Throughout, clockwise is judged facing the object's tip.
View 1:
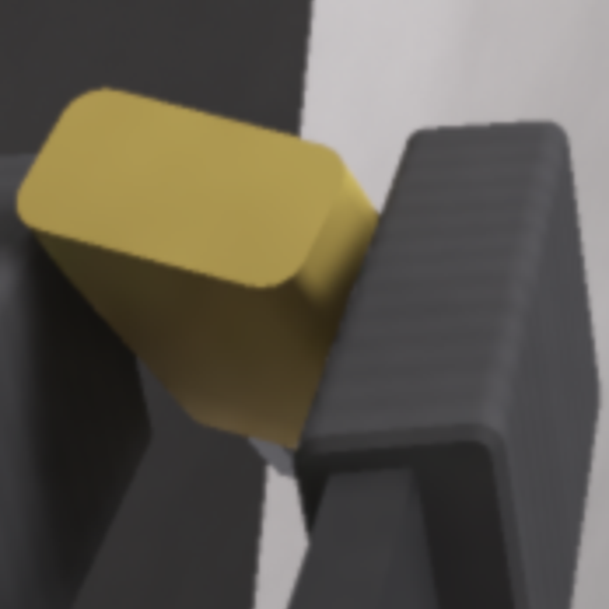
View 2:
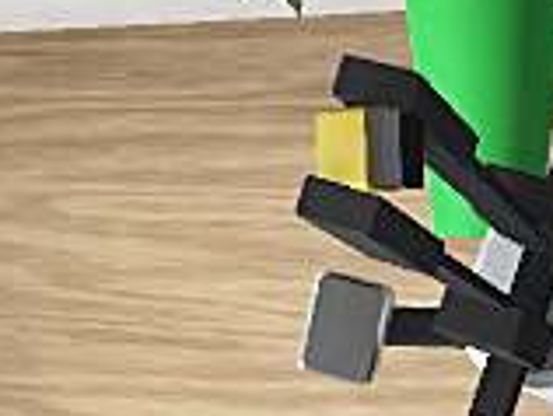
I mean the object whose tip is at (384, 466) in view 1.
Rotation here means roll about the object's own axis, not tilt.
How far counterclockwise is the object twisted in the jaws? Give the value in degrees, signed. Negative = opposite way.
22
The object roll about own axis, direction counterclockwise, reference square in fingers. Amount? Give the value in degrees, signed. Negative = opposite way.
22
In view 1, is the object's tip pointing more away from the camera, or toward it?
away
